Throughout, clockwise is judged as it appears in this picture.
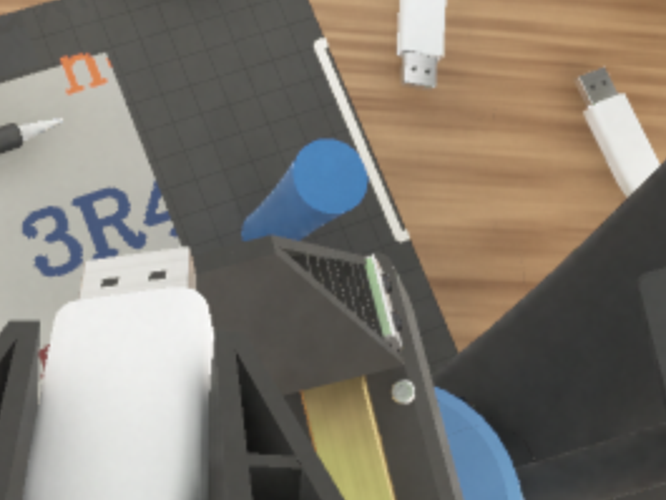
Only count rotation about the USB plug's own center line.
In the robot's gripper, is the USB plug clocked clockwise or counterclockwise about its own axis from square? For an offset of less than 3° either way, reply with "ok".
Counterclockwise
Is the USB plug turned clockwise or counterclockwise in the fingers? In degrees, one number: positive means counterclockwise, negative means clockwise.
14
